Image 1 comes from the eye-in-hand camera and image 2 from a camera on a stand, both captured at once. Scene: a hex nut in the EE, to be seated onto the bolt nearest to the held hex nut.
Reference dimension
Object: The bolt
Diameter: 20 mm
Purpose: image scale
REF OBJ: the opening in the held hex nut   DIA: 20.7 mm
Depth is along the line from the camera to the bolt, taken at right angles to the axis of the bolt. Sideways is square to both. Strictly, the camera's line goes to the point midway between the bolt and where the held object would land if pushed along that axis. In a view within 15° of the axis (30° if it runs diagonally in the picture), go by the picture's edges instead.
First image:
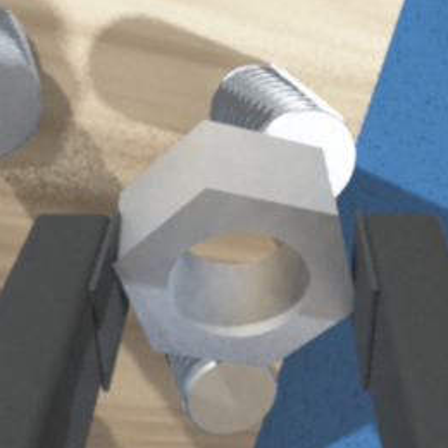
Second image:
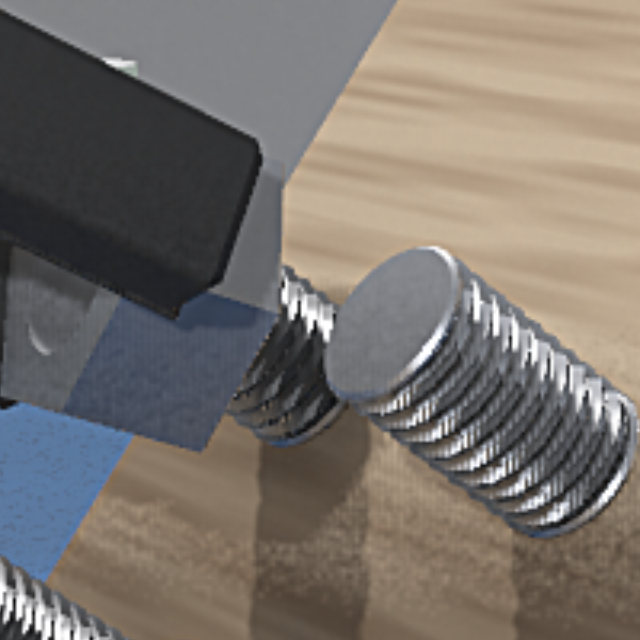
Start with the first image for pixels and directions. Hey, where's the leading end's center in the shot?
(234,215)
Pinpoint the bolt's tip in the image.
(305,162)
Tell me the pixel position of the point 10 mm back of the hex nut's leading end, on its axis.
(237,256)
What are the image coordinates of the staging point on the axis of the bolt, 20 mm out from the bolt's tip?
(348,207)
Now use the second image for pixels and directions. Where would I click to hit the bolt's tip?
(387,319)
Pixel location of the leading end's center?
(209,303)
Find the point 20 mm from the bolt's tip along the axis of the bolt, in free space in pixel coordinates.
(259,220)
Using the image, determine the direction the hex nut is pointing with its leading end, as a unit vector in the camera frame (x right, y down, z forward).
[0.87, 0.24, 0.44]
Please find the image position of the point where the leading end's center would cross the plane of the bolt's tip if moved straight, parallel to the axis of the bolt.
(281,356)
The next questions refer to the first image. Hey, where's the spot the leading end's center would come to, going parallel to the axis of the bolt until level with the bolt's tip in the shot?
(217,189)
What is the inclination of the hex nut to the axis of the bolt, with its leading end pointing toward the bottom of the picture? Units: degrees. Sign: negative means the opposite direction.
-13
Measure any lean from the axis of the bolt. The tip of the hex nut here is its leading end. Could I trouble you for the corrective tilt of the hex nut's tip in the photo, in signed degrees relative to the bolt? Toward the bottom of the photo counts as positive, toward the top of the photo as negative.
+13°
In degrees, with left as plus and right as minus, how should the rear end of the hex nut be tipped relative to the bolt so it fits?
-12°
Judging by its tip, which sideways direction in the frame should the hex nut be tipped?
Left
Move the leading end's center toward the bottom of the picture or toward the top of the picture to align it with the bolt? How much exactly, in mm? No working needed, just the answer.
3.1 mm up
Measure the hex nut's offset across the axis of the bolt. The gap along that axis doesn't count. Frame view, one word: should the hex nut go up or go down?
up
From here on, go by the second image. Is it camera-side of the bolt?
No.
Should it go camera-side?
Yes.
